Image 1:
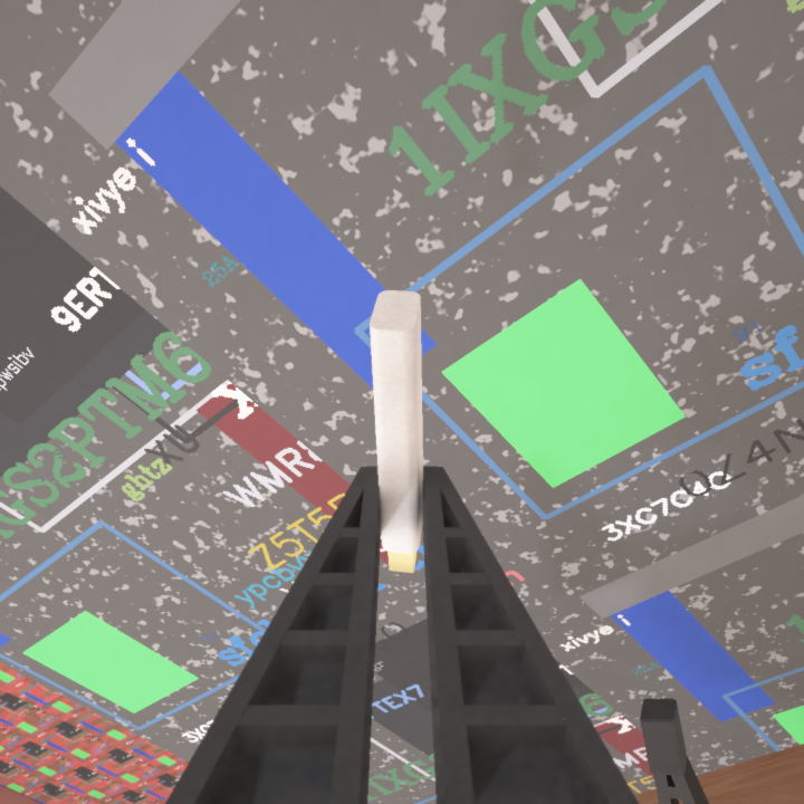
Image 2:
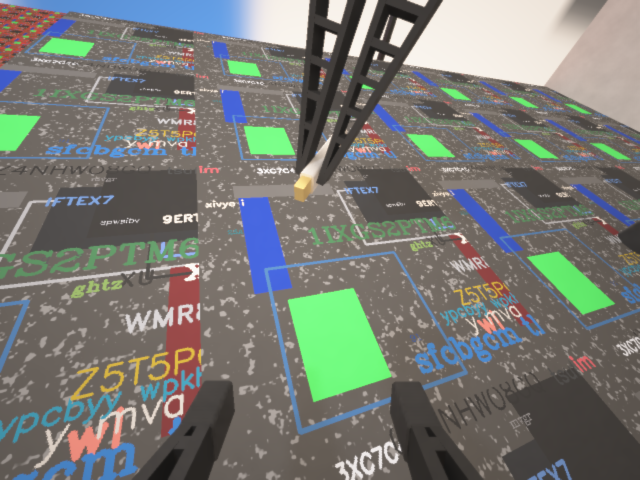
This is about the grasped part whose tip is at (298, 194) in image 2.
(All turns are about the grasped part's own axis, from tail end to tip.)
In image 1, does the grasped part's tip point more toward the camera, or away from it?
Away
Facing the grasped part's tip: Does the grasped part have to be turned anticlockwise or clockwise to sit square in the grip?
Clockwise
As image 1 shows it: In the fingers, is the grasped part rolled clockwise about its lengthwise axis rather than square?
Yes
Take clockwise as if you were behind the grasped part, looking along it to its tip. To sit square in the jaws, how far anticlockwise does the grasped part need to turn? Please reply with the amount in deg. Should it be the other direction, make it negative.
8
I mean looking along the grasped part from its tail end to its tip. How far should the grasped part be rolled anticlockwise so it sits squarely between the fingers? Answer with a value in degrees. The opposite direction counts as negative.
8
